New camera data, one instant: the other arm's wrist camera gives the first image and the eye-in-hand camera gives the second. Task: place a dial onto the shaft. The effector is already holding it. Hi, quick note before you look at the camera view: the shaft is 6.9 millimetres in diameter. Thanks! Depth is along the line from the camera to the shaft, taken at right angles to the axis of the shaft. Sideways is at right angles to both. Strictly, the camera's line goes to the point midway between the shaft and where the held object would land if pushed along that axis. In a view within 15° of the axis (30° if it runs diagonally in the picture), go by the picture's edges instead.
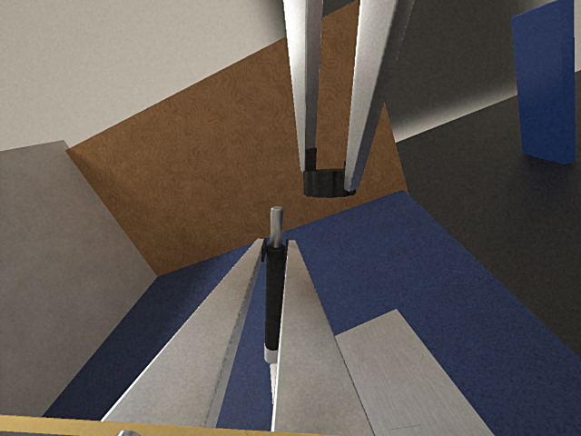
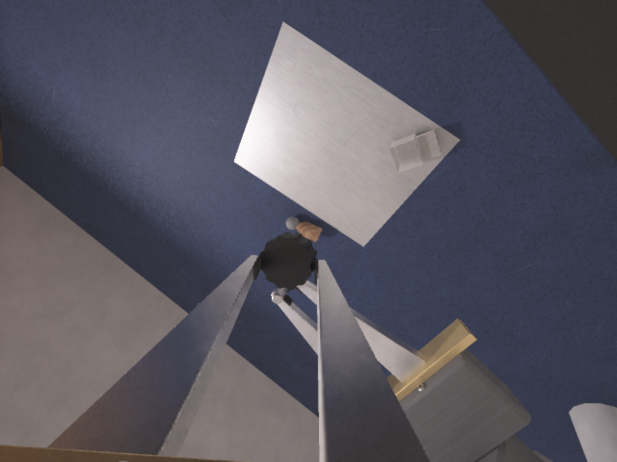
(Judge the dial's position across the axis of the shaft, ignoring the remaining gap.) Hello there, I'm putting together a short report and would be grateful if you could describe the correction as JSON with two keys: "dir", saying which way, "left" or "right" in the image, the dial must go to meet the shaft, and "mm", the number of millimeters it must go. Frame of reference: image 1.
{"dir": "left", "mm": 29.0}

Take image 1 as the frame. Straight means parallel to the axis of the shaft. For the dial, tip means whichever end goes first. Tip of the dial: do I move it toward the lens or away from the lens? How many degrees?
Away from the lens, 6°

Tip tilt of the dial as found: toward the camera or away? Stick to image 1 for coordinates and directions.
As found, the tip is tilted 6° toward the camera.

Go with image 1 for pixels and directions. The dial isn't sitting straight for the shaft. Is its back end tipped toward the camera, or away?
Away

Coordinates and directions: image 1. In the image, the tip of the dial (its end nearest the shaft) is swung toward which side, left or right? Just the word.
right

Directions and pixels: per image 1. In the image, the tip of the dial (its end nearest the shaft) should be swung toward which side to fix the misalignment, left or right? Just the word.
left

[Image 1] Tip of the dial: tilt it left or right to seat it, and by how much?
Left by 5°

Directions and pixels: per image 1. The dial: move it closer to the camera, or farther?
Closer
